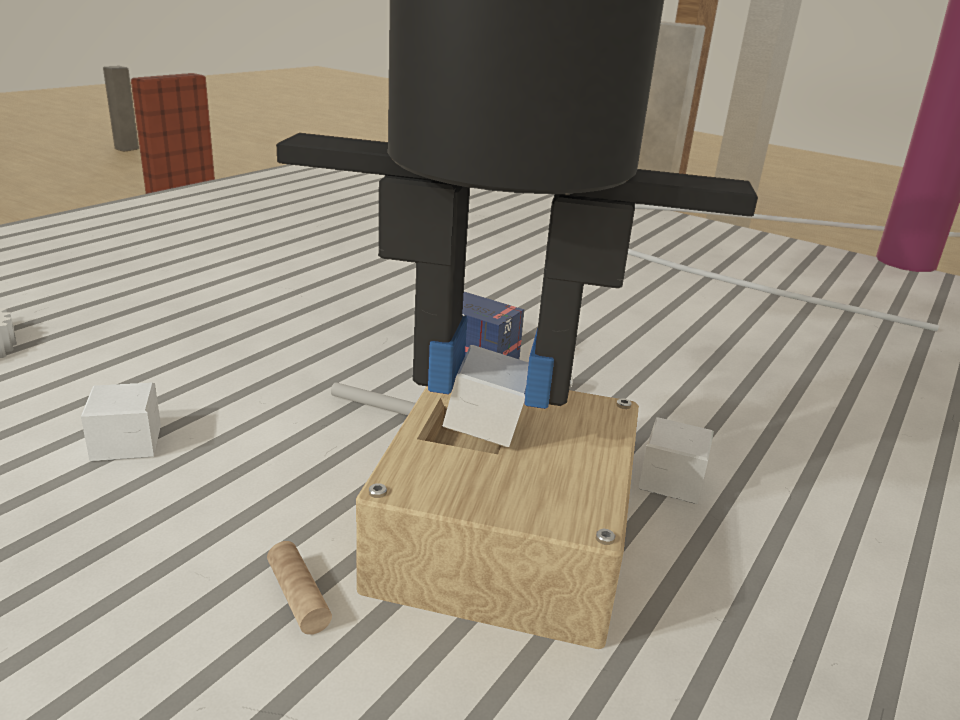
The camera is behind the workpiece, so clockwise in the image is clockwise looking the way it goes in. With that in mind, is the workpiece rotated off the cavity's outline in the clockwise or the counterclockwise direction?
It's rotated off in the counterclockwise direction.

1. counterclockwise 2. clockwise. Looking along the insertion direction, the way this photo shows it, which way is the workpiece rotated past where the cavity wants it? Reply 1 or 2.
1

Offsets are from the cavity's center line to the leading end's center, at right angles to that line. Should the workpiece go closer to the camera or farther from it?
Farther

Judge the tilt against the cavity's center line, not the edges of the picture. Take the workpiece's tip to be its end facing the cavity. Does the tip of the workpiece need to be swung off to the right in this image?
Yes.

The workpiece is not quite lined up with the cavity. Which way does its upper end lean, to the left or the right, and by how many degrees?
To the right, 10°

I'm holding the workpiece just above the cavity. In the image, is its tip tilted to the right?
No

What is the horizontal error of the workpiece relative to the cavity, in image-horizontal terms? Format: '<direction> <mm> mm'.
right 4 mm

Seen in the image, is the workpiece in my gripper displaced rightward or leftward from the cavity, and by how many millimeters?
Rightward, 4 mm

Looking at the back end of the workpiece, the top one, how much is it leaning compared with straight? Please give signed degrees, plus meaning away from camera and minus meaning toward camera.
-2°
